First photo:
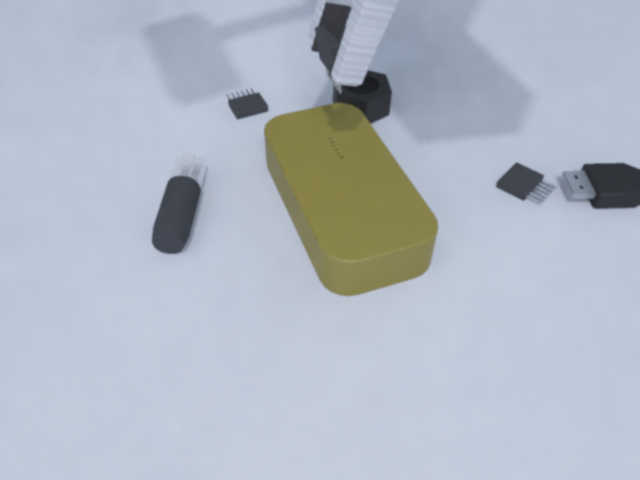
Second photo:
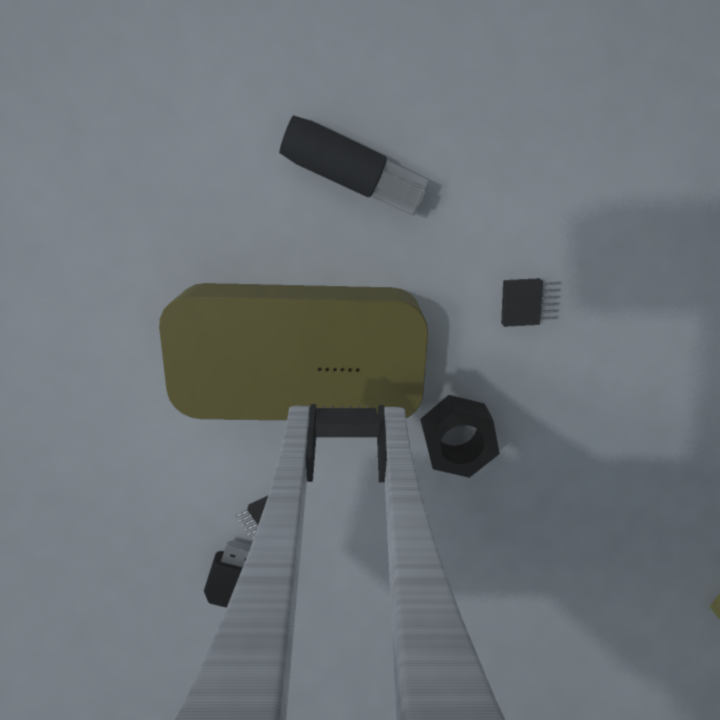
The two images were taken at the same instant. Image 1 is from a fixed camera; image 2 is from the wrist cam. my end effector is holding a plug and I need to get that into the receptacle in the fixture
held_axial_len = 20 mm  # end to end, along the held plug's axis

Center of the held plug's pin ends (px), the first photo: (334,83)
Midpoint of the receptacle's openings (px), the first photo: (335,147)
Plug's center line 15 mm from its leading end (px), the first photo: (328,47)
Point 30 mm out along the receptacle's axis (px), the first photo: (337,82)
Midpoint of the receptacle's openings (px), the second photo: (338,369)
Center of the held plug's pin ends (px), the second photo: (345,406)
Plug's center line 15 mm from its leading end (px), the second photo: (347,424)
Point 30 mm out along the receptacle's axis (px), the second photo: (336,410)
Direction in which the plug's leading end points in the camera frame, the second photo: [-0.06, -0.23, 0.97]
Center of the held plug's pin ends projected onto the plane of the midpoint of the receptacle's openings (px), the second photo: (346,369)
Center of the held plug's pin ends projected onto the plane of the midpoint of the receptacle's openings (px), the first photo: (332,143)
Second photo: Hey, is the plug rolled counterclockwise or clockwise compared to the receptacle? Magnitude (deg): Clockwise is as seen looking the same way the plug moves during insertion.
0°
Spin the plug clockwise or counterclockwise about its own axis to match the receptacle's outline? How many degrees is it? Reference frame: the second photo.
0°
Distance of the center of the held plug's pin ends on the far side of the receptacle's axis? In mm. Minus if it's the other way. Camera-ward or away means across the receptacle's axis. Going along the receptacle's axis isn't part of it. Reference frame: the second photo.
-0.3
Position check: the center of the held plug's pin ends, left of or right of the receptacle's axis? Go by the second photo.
Right
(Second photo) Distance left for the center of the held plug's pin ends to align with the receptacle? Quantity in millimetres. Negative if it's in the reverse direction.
2.6
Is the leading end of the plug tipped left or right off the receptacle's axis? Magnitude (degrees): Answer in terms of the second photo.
Left, 2°
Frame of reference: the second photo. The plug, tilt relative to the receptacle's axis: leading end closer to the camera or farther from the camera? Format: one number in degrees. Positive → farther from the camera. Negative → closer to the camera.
8
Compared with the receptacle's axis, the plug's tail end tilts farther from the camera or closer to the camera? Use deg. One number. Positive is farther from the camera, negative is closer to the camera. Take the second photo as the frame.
-8
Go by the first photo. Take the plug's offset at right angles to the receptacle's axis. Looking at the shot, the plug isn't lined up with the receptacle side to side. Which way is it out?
Left
